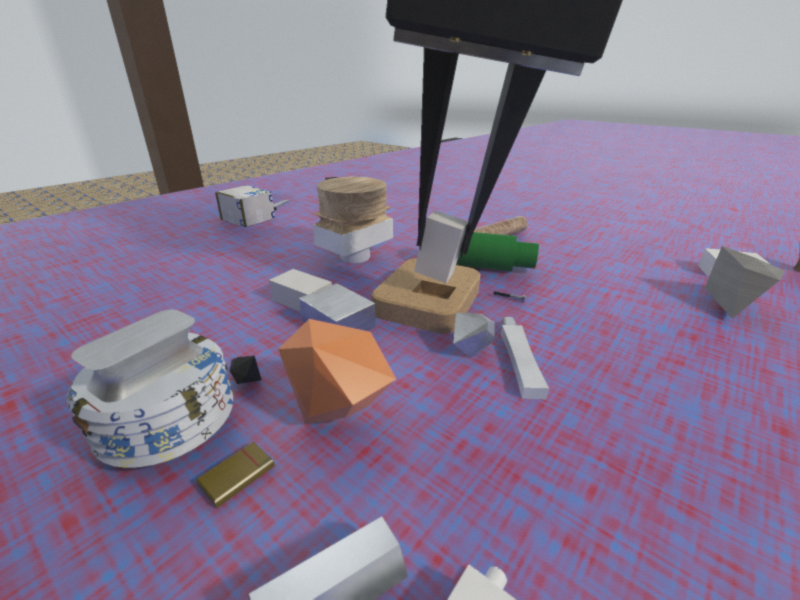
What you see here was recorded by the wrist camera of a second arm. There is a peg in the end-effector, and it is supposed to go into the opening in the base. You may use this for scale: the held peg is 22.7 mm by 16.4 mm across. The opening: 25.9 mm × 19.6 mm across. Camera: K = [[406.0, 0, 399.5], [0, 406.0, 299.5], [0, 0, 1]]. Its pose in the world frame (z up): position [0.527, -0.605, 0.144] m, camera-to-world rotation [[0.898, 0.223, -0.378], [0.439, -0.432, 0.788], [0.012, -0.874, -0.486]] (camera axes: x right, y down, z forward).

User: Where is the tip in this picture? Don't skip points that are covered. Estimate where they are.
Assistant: (433, 272)

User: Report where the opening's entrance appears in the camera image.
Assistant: (434, 289)

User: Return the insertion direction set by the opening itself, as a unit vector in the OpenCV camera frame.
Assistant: [-0.01, 0.87, 0.49]

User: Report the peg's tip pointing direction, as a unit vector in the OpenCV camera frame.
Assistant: [-0.19, 0.82, 0.54]

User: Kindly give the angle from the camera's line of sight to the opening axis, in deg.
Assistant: 63 degrees

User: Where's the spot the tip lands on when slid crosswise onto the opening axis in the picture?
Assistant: (435, 271)

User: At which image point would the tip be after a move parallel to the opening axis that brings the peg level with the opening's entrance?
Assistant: (432, 290)

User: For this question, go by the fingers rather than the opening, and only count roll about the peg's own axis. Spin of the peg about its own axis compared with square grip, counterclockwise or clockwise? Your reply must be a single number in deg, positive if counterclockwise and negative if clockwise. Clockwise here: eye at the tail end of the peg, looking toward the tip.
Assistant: -18

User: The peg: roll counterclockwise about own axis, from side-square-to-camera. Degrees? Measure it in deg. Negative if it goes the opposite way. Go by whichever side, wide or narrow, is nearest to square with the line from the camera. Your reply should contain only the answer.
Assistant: -12

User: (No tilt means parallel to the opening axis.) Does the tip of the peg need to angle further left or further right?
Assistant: Further right

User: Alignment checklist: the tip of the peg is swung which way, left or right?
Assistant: left

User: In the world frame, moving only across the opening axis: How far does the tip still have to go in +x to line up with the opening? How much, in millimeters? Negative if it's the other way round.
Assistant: 0

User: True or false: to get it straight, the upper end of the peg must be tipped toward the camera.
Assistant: False

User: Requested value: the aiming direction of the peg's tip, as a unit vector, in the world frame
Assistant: [-0.19, -0.01, -0.98]

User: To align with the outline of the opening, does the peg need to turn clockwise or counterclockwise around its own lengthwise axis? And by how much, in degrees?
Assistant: clockwise, 1 degree

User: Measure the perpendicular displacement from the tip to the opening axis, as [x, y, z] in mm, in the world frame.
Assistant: [0.3, 2.2, 0.0]

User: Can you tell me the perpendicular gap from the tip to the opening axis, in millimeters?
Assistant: 2 mm

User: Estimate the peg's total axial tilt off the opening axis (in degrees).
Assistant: 11 degrees
